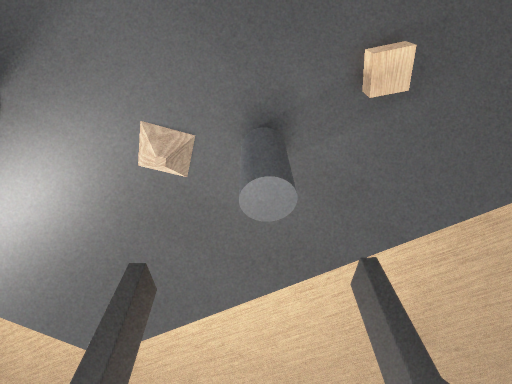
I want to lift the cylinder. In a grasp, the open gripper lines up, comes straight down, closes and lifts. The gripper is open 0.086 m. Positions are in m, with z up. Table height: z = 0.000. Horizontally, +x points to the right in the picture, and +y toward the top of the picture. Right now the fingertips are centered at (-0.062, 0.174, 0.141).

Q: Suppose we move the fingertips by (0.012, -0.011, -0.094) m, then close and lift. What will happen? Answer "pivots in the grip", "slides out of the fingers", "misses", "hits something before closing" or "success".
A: success

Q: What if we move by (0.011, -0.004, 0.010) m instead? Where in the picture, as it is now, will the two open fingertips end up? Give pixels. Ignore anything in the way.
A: (174, 303) and (387, 297)

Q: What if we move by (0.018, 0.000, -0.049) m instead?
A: (208, 202) and (358, 198)
